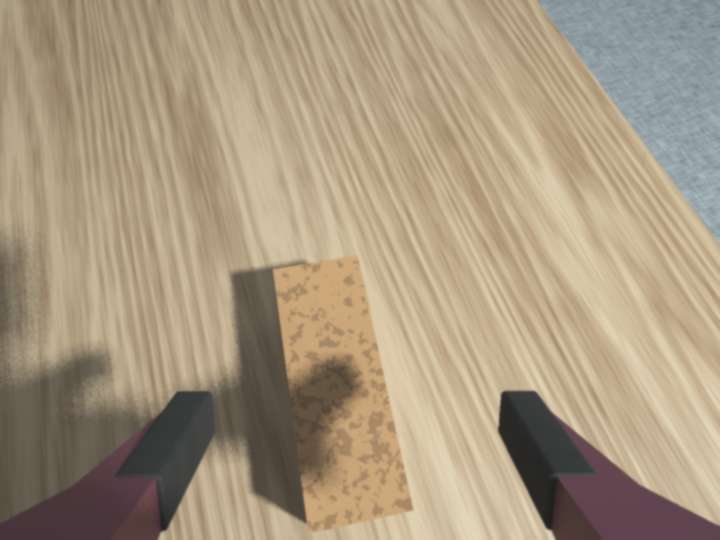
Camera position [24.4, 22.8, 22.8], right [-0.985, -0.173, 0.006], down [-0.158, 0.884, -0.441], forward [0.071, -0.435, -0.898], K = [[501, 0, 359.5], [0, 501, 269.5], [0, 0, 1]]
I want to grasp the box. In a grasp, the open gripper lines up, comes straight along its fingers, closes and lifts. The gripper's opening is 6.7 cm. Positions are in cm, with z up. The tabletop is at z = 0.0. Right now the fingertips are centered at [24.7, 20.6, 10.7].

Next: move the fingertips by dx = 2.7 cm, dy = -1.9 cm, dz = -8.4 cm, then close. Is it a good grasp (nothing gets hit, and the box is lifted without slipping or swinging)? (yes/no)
no
